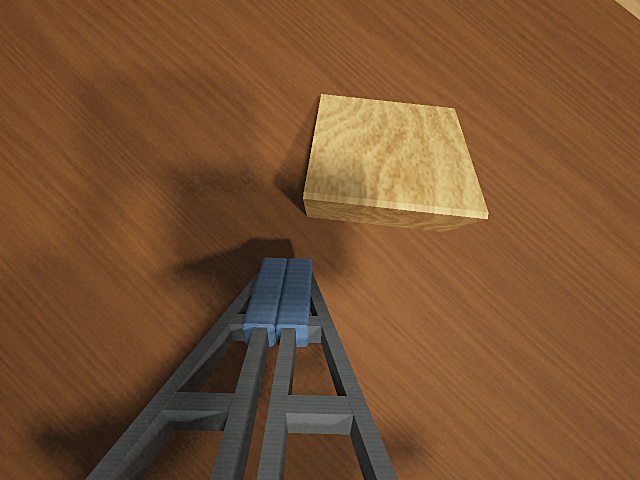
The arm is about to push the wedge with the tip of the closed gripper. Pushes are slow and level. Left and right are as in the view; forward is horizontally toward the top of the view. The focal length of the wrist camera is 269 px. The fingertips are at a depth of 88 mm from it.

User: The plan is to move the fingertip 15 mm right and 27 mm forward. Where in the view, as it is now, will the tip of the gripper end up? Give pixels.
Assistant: (334, 187)

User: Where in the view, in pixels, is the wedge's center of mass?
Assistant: (385, 171)

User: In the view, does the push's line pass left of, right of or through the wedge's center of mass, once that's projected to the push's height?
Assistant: Left of it

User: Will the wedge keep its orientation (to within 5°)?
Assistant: No.
